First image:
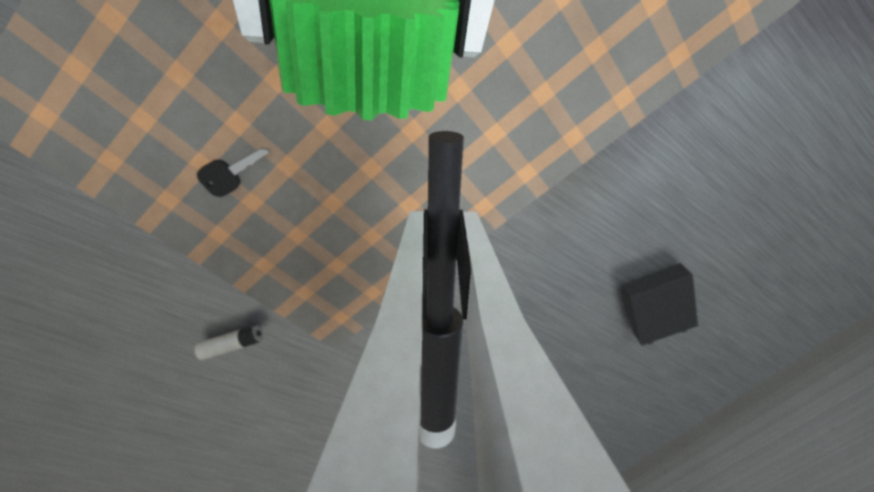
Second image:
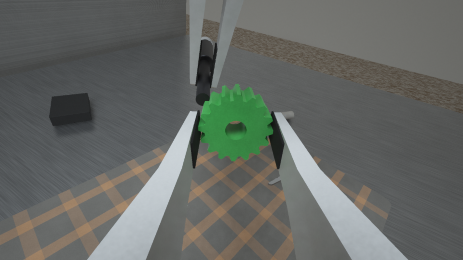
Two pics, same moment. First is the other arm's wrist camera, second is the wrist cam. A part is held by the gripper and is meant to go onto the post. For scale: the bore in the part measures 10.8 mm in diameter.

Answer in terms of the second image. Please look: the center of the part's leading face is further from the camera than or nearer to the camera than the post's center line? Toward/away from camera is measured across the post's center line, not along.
Further
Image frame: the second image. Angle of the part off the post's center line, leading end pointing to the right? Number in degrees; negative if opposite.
3
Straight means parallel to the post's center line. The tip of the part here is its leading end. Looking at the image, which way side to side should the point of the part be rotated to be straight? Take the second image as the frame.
Left
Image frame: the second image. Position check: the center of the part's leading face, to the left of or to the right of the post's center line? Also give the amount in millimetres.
18 mm right
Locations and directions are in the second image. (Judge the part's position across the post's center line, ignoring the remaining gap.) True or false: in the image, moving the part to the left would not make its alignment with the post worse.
True
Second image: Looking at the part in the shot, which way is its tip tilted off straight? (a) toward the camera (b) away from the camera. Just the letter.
b
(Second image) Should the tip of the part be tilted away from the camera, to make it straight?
No
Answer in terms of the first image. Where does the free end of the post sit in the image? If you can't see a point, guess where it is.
(446, 136)
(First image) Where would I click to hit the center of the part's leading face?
(366, 82)
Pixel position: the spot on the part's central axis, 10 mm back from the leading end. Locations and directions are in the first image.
(366, 36)
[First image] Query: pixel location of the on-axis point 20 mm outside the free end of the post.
(449, 48)
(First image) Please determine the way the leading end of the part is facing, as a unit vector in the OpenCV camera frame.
[-0.11, 0.75, 0.66]
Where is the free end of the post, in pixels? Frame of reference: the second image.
(202, 99)
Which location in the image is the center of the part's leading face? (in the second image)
(234, 115)
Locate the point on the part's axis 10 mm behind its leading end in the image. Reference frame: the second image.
(235, 123)
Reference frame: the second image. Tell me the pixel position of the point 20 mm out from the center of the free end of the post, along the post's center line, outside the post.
(202, 117)
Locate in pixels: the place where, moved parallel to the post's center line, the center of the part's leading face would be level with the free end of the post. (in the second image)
(232, 105)
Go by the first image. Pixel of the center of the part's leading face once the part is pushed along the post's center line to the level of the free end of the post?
(370, 134)
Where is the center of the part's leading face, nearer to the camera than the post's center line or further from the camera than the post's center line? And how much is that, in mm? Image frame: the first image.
2 mm further
